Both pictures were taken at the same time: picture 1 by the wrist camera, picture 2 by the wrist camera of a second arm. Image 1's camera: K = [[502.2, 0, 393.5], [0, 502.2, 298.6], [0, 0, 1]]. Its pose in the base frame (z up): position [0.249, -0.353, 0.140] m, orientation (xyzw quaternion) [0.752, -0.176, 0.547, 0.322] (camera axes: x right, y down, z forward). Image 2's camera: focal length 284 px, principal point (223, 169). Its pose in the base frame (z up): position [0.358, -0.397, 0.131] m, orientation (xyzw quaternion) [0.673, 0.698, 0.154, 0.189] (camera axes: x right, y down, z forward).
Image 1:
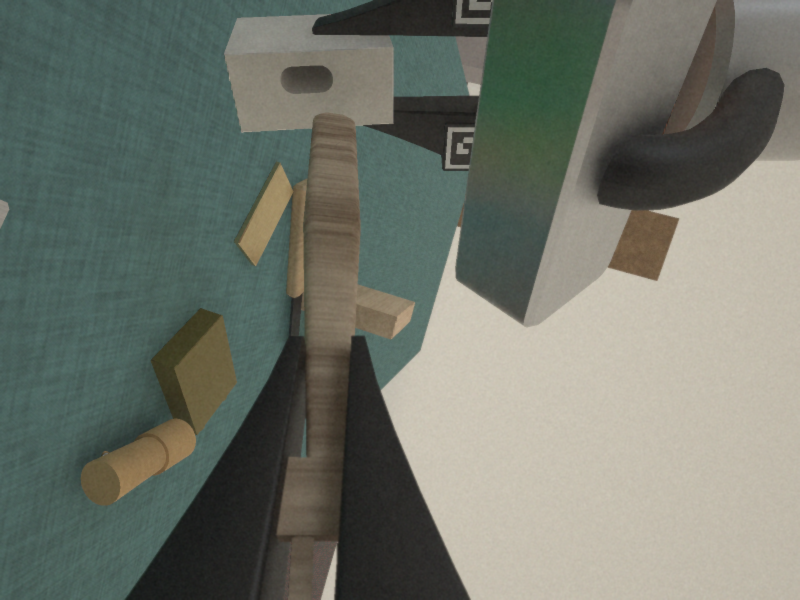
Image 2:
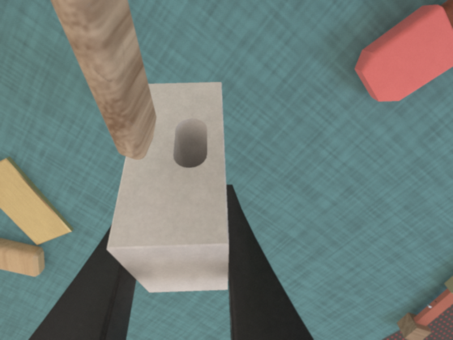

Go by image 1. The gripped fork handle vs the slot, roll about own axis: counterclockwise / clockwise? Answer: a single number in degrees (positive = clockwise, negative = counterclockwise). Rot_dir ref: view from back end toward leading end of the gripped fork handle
11

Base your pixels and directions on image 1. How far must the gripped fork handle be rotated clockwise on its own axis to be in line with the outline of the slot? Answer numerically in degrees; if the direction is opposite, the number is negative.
-11
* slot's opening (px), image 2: (190, 141)

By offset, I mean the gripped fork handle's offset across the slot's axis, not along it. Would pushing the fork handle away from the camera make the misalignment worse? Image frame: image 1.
Yes

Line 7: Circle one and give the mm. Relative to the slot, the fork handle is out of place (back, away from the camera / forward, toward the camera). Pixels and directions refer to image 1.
Back, away from the camera, 8 mm
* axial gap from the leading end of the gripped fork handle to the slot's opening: 7 mm
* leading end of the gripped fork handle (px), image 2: (142, 145)
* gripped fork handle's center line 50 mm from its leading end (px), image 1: (332, 213)

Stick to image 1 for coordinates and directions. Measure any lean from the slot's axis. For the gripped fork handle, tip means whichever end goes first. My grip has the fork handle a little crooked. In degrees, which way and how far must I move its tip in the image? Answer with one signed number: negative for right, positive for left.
2°

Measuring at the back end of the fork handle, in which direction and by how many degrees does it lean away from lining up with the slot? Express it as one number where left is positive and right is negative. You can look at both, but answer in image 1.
+2°
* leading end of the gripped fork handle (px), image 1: (334, 118)
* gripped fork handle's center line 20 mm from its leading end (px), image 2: (111, 52)

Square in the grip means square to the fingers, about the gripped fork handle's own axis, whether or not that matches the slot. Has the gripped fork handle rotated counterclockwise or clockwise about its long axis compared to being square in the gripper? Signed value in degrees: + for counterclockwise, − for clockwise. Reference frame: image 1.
-11
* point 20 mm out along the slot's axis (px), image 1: (306, 107)
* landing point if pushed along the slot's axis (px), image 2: (150, 166)
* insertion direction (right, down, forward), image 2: [0.01, 0.57, 0.82]
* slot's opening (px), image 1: (306, 79)
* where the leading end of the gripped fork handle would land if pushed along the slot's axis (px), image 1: (333, 108)
